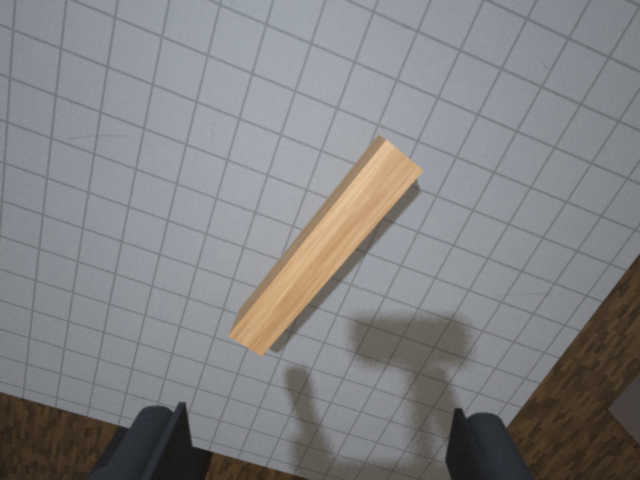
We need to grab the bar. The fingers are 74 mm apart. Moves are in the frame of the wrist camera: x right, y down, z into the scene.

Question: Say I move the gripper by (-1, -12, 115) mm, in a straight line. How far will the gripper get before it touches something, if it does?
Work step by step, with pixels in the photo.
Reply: Path of the gripper's tip: (319, 431) to (317, 311)
Height above the table: 132 mm to 20 mm
After 107 mm, a finger hits the bar at (252, 305).
Answer: About 107 mm

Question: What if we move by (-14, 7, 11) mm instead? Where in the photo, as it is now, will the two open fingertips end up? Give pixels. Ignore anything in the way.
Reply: (158, 433) and (391, 438)

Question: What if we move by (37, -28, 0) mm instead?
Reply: (320, 331) and (580, 336)

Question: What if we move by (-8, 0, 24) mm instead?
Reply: (190, 393) and (400, 397)

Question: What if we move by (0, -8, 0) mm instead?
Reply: (190, 401) and (449, 407)

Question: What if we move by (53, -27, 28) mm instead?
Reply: (364, 312) and (568, 316)

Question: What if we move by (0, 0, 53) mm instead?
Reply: (233, 365) and (405, 368)
